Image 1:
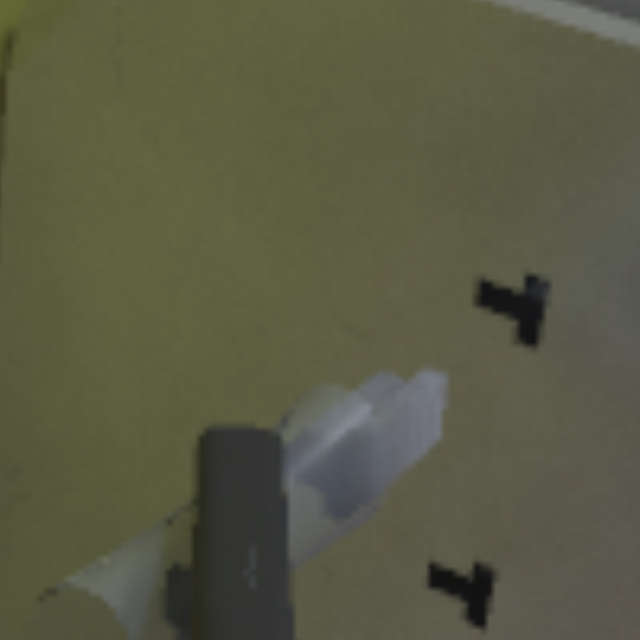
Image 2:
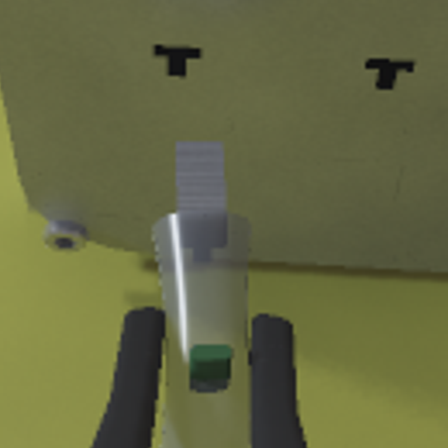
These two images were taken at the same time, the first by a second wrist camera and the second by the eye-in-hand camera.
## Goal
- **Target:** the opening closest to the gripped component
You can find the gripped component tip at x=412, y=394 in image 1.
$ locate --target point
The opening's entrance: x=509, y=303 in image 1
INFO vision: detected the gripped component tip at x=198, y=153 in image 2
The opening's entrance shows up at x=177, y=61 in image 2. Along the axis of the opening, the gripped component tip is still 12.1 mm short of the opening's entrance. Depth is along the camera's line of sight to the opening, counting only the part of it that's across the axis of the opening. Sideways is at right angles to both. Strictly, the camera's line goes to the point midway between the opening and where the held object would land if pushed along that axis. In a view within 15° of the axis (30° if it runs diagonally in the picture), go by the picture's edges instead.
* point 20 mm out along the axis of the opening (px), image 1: x=372, y=396
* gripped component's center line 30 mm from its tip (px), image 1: x=161, y=600
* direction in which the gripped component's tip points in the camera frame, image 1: [0.54, -0.42, 0.73]
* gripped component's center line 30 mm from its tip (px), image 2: x=209, y=394
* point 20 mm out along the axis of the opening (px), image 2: x=165, y=207
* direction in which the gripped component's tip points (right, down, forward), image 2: [-0.04, -0.92, 0.39]
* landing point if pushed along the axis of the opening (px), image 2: x=204, y=68
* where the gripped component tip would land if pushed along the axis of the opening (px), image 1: x=492, y=338
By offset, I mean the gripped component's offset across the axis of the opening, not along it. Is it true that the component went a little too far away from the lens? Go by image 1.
Yes
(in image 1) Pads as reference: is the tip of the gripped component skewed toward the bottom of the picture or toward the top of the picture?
up
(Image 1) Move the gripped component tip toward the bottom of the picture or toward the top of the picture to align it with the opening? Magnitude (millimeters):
up, 1 mm
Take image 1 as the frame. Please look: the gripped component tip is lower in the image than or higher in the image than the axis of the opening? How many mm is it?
lower, 1 mm
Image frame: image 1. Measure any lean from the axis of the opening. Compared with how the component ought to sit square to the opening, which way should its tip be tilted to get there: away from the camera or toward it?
Away from the camera
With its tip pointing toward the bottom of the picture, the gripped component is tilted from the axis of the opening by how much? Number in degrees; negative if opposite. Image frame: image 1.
-3
